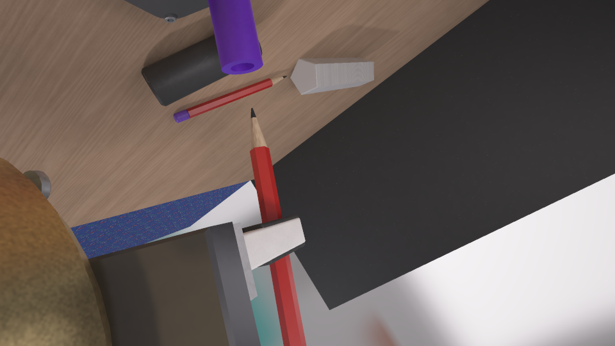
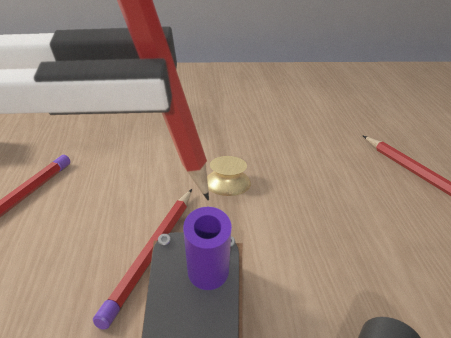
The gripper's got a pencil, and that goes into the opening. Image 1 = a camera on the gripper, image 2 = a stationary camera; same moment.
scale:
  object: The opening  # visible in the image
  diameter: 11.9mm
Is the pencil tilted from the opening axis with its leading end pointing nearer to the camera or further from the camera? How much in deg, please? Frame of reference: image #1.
14° further

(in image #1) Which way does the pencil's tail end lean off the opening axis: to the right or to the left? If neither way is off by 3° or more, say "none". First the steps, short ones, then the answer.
Leading end at (251, 108)
50 mm back along its center line: (269, 205)
If it were straight, that would be at (271, 206)
The difference has a component of 1.6 px to the left
At about 2.09 px/mm, that's 1.6 / 2.09 = 0.8 mm
Its tail end leans asin(0.8 / 50) = 1° that way, so its leading end points to the right
=> none

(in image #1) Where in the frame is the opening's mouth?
(242, 67)

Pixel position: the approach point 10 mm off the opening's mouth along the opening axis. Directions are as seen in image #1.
(246, 87)

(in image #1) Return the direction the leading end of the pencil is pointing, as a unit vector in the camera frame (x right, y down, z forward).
[-0.20, -0.95, 0.24]

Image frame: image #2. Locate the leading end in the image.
(208, 199)

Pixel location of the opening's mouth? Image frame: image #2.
(207, 226)

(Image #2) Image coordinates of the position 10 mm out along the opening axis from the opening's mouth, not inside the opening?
(207, 214)

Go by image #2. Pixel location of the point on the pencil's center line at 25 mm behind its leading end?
(192, 157)

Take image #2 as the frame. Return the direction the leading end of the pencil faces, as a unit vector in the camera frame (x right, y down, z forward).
[0.19, 0.66, 0.73]

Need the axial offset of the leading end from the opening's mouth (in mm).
20.9

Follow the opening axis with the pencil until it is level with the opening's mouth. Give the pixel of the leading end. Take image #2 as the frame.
(208, 226)

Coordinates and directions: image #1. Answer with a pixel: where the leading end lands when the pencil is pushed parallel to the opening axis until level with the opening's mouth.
(243, 67)
